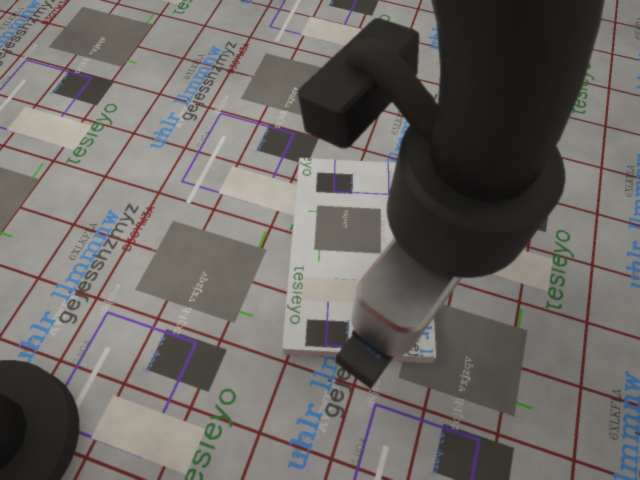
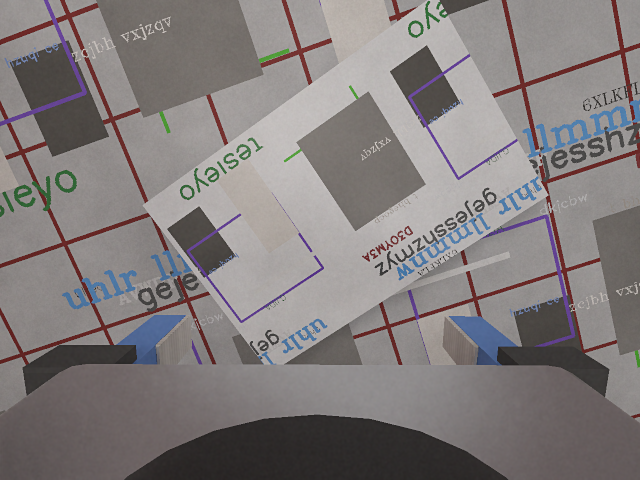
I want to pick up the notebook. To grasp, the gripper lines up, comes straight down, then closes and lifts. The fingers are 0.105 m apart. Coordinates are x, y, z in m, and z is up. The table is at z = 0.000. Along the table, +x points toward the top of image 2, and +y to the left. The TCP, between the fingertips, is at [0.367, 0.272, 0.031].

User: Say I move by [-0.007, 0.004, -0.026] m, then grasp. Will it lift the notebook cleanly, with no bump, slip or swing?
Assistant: No.

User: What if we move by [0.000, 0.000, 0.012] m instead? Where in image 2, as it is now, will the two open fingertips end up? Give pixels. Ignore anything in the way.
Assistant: [179, 344] and [455, 345]

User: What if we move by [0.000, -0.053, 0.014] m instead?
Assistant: [317, 345] and [595, 346]

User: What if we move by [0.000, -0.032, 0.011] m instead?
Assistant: [264, 342] and [536, 343]
